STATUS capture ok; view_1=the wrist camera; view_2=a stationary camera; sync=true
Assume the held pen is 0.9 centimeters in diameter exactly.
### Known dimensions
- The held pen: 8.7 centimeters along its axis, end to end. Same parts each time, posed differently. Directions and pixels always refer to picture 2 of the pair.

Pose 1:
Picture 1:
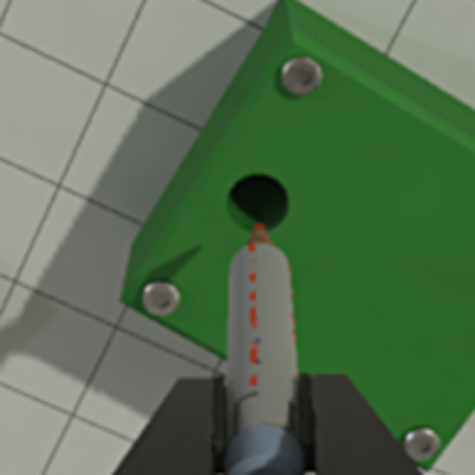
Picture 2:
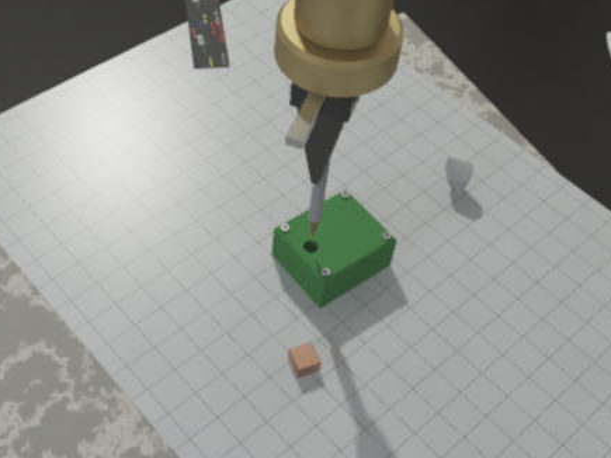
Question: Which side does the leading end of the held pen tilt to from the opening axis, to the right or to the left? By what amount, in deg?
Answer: 0 degrees
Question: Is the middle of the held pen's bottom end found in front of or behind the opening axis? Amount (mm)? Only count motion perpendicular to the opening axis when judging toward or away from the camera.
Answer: 0.0 mm
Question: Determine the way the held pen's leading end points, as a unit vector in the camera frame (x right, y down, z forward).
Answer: [-0.06, 0.66, 0.75]

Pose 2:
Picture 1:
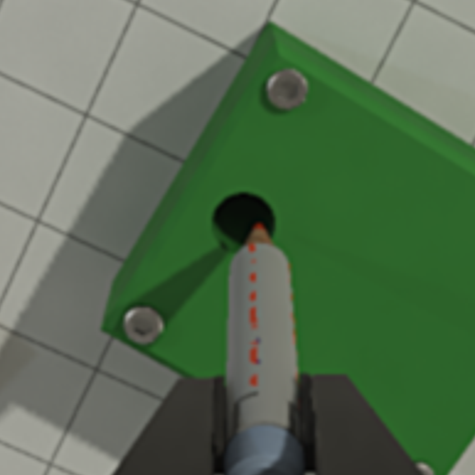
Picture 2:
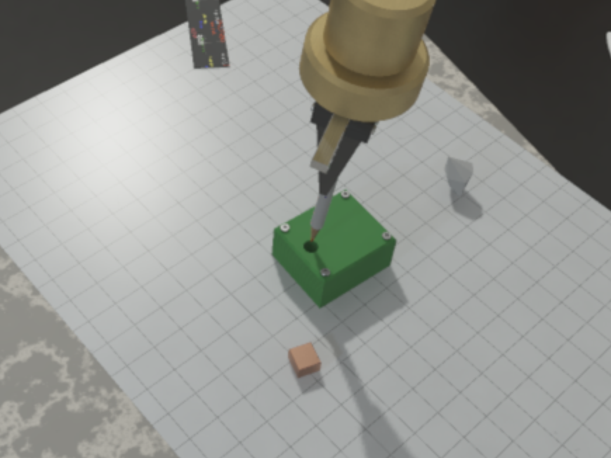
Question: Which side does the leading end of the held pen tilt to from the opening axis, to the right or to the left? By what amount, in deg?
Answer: 5 degrees left
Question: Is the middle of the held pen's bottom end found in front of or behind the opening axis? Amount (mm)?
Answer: 2.4 mm behind
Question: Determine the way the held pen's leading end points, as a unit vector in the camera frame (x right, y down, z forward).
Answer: [-0.14, 0.61, 0.78]

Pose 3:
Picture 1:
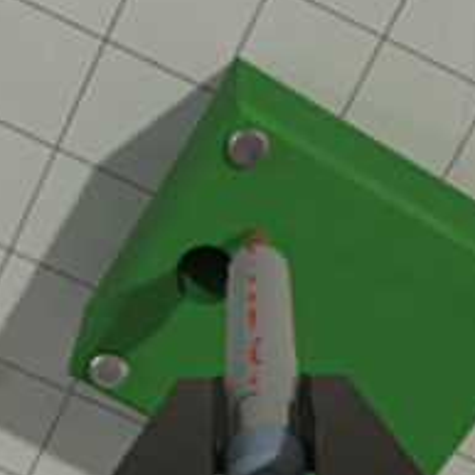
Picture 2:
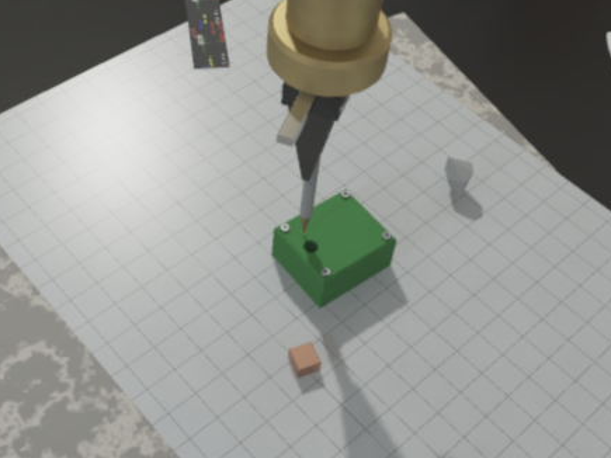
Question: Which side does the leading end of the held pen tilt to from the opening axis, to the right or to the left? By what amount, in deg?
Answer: 0 degrees
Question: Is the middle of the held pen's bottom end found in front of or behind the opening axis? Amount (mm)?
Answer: 10.2 mm behind
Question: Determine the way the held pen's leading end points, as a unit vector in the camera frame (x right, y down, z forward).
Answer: [-0.06, 0.66, 0.75]

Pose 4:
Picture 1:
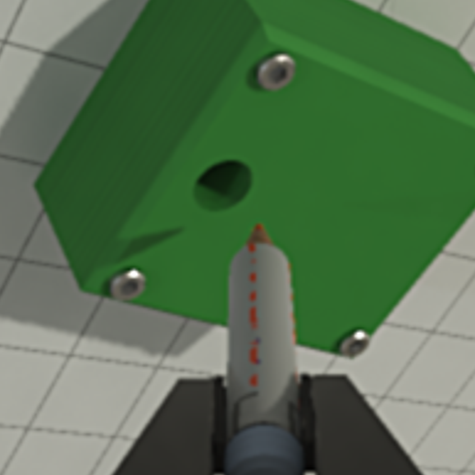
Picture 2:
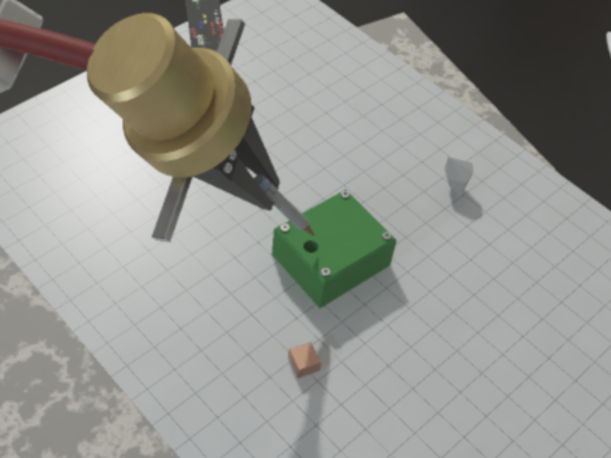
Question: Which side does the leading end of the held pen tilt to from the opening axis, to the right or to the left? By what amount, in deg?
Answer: 26 degrees right
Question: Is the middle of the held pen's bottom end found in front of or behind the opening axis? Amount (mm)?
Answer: 2.0 mm behind
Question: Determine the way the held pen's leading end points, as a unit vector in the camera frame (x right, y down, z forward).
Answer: [0.42, 0.43, 0.80]

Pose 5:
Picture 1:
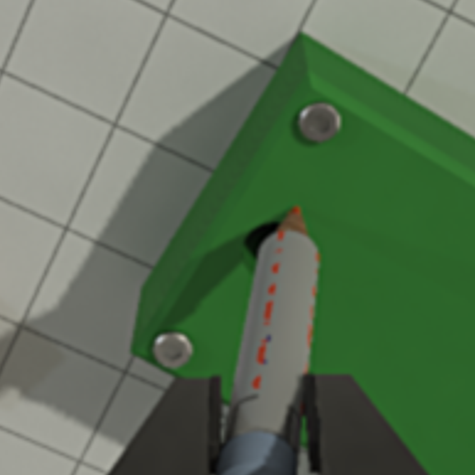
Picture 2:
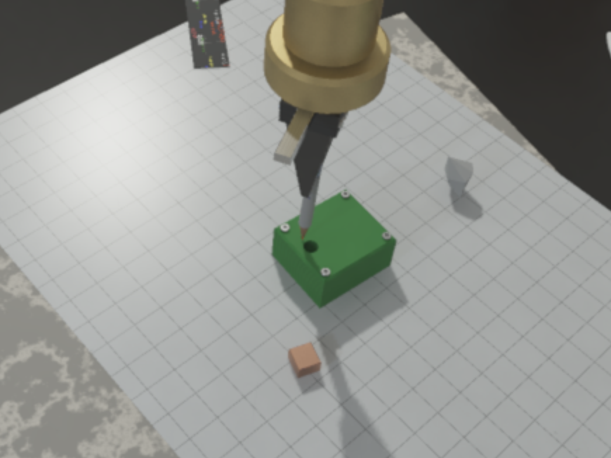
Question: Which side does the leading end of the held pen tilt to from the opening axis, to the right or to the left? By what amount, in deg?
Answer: 1 degree left
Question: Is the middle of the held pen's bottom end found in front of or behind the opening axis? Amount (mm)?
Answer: 5.3 mm behind
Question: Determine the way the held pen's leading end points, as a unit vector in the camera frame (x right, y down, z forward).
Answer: [-0.07, 0.58, 0.81]

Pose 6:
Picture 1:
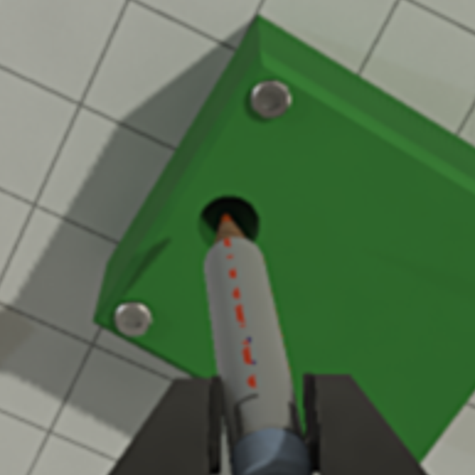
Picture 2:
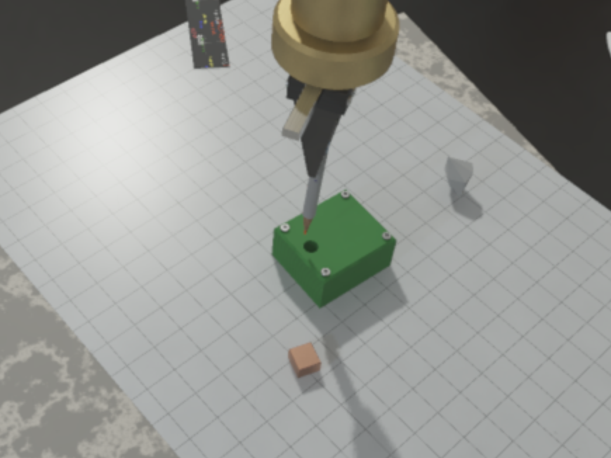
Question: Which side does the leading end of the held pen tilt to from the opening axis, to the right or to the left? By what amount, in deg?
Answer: 2 degrees left
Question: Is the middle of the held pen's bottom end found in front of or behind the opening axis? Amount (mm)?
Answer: 0.9 mm behind
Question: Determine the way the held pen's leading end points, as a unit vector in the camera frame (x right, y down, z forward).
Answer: [-0.11, 0.70, 0.70]
